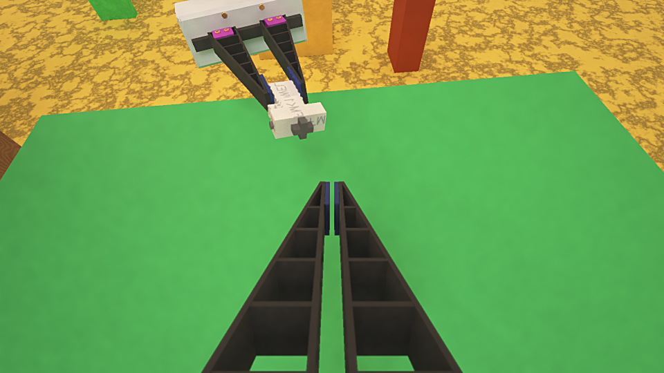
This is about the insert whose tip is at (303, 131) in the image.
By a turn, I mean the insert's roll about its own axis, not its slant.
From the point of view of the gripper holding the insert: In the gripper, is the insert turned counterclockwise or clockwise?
counterclockwise
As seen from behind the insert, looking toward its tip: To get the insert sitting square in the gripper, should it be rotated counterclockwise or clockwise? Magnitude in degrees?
clockwise, 10°
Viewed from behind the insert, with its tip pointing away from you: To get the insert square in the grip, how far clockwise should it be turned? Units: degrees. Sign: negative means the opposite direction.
10
